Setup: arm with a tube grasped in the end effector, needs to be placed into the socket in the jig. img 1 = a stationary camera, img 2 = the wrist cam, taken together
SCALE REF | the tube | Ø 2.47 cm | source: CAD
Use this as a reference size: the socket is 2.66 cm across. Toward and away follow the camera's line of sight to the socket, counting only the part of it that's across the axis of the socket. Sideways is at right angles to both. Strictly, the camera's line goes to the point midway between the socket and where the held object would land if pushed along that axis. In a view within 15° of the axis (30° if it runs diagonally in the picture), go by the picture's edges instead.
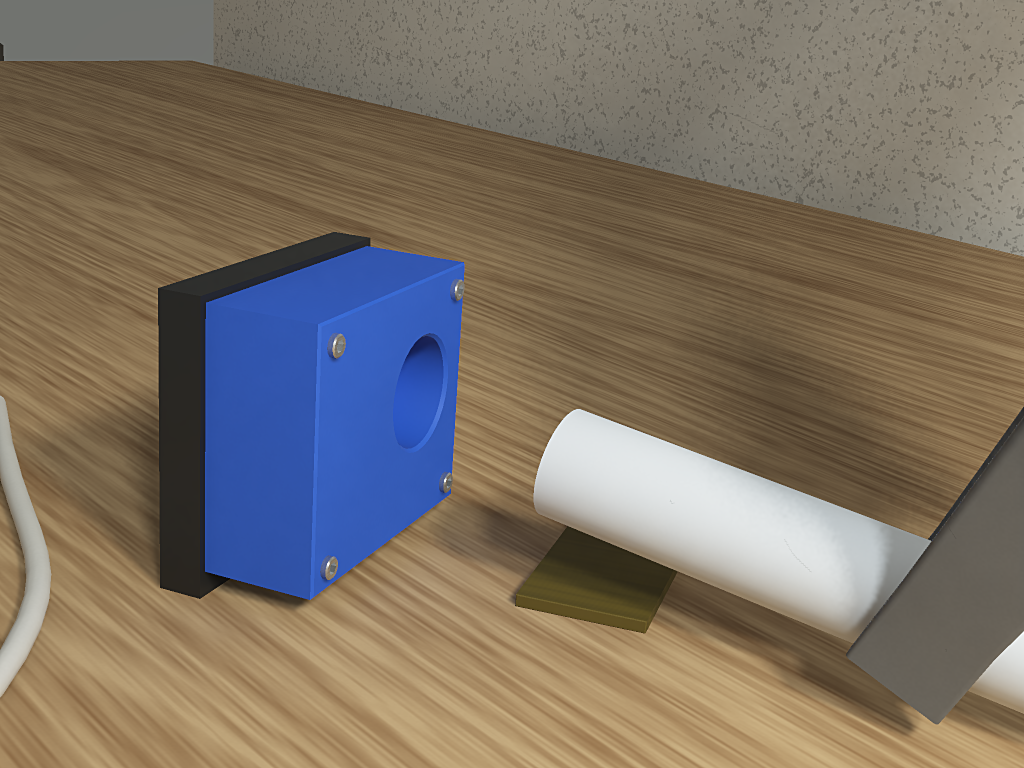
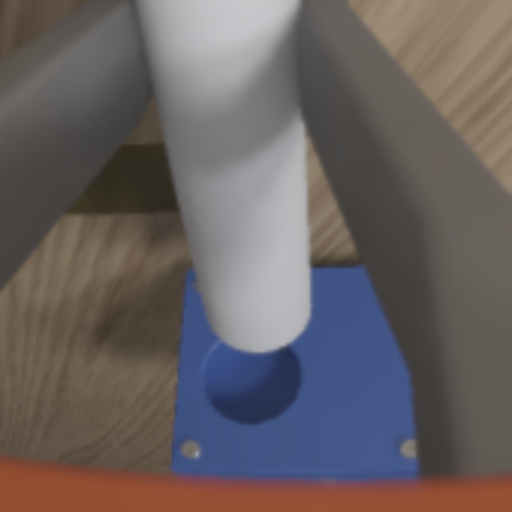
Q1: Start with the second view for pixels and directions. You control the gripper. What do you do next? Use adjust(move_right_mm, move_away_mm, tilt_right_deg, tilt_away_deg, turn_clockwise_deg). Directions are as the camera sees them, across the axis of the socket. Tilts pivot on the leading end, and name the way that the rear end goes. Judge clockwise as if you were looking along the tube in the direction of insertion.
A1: adjust(-9.9, -2.0, -8, -5, 0)
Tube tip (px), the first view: (561, 462)
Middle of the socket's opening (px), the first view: (421, 393)
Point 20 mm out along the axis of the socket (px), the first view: (500, 409)
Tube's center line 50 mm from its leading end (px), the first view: (774, 546)
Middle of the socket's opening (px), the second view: (250, 375)
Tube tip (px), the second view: (258, 305)
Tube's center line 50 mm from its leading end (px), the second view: (240, 179)
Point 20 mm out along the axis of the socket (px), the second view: (237, 354)
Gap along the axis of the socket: 38.4 mm
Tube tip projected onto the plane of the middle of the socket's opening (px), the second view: (280, 353)
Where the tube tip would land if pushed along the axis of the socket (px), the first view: (404, 428)
